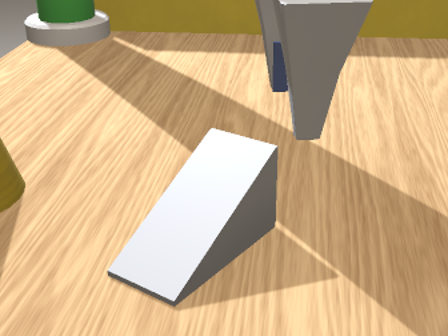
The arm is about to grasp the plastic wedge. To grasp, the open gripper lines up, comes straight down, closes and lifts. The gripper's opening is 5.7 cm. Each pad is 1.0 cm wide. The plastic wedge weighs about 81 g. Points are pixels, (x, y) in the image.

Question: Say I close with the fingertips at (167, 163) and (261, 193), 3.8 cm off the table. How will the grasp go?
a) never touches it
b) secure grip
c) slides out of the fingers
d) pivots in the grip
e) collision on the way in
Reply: a
